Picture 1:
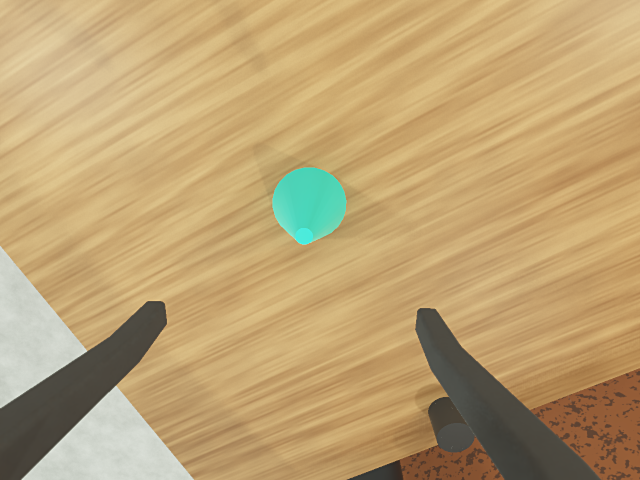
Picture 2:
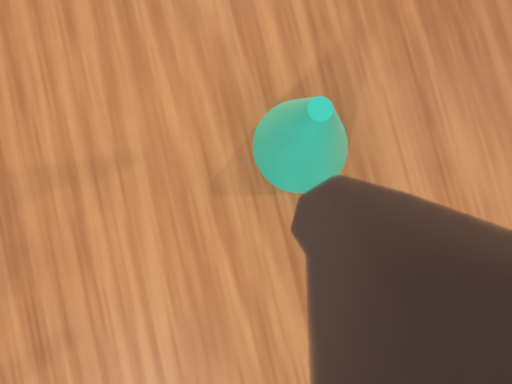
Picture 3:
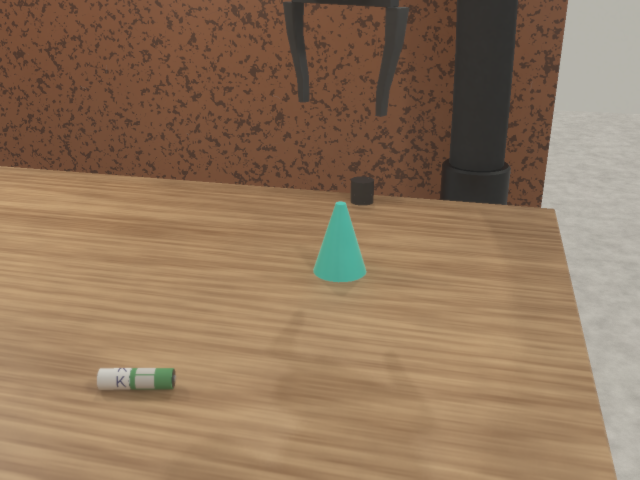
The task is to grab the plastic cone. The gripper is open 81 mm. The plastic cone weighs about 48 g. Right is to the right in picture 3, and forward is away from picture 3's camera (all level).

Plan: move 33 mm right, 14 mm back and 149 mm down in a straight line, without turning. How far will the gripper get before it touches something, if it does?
About 123 mm
